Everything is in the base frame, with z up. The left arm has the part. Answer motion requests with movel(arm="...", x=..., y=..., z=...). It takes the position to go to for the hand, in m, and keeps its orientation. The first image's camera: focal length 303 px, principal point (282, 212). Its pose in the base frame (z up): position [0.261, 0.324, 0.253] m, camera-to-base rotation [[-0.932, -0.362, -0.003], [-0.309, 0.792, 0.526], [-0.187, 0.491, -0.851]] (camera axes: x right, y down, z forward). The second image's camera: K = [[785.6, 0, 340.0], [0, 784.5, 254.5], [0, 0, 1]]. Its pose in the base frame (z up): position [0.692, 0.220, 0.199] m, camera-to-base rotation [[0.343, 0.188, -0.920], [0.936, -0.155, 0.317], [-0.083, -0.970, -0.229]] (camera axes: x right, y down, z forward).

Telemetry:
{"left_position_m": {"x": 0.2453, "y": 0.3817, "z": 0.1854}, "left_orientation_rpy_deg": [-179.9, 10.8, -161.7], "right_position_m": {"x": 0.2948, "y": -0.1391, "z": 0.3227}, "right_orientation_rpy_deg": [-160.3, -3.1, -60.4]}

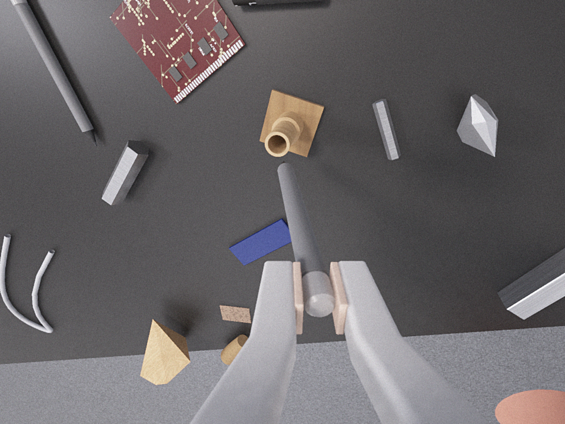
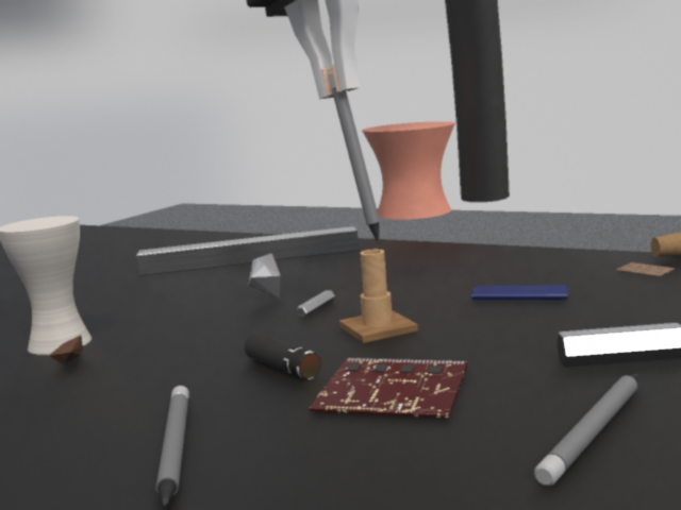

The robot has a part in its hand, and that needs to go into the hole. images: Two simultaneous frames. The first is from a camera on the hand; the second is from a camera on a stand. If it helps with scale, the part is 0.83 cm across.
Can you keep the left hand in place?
movel(arm="left", x=0.2453, y=0.3817, z=0.1854)
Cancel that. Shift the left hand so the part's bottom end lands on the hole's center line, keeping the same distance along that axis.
movel(arm="left", x=0.2517, y=0.3746, z=0.1854)
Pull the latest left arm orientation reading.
[-179.9, 10.8, -161.7]
